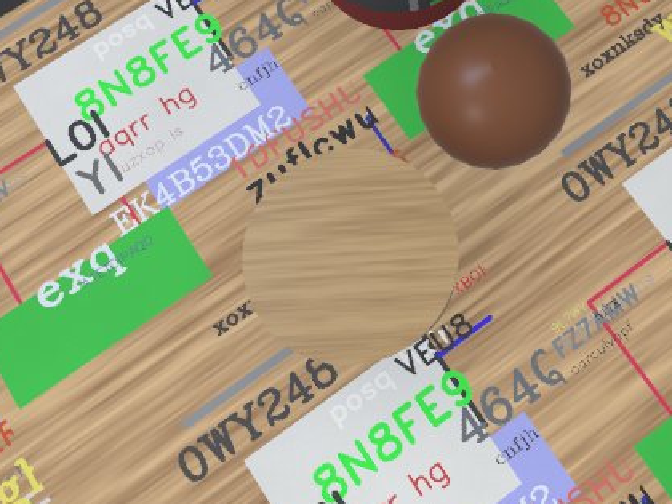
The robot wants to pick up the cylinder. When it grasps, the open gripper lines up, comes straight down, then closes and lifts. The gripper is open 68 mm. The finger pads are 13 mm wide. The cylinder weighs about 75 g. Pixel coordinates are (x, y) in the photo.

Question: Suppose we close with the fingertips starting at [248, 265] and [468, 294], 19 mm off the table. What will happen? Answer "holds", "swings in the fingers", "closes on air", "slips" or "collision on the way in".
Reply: holds
